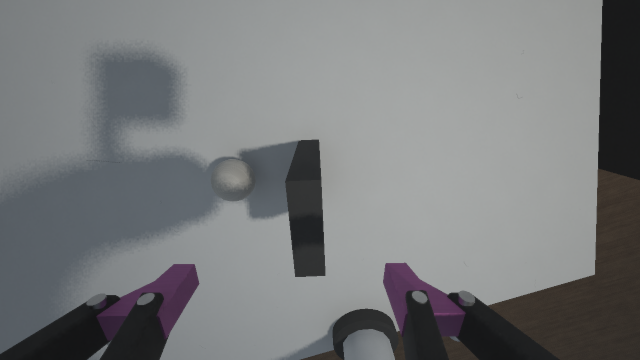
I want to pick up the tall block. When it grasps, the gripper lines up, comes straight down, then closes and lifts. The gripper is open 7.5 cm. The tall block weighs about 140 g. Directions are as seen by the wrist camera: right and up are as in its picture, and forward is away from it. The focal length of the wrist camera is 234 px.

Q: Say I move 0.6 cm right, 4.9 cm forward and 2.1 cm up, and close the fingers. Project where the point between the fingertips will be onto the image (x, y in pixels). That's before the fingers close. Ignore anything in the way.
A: (310, 206)

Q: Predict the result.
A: It's held firmly, and lifts cleanly.
